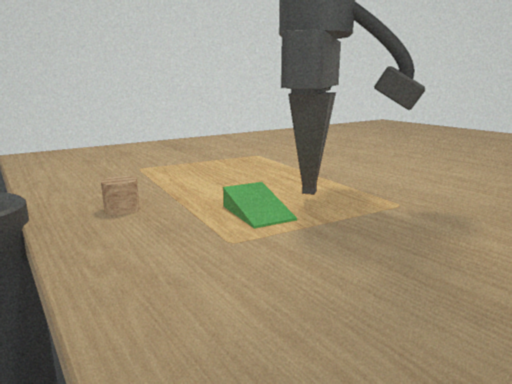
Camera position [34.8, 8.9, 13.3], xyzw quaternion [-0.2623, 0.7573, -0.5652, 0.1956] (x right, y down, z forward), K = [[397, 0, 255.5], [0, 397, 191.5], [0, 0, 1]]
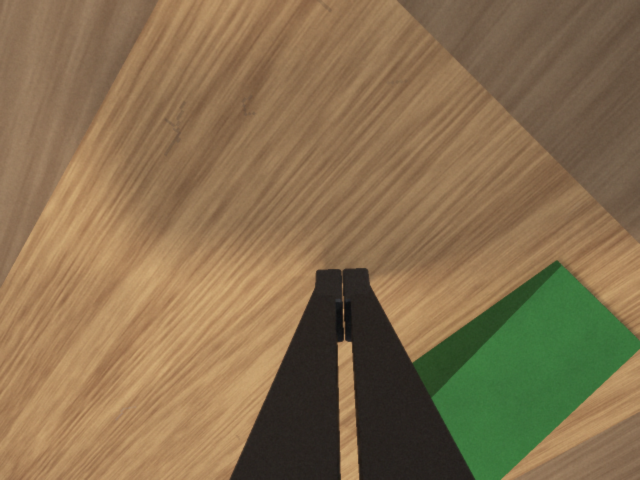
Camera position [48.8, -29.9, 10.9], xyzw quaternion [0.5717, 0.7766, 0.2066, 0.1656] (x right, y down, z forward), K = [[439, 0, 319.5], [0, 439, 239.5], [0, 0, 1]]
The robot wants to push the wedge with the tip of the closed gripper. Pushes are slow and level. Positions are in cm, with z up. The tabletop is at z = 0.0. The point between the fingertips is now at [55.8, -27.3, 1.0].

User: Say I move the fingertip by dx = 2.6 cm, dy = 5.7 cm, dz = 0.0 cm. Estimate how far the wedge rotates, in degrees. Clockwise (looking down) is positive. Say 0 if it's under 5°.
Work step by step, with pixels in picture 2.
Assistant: The push goes from [342, 288] to [483, 391].
In picture 2, it goes mostly right.
The center of mass is at [490, 393]. Projected to the push's height, it's at [492, 398].
The push's line passes through the center of mass.
Pushing right, through the center of mass, slides it with almost no turn.
Answer: 0

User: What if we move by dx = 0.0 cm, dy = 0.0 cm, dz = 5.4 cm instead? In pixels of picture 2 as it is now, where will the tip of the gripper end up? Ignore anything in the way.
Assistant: [349, 472]
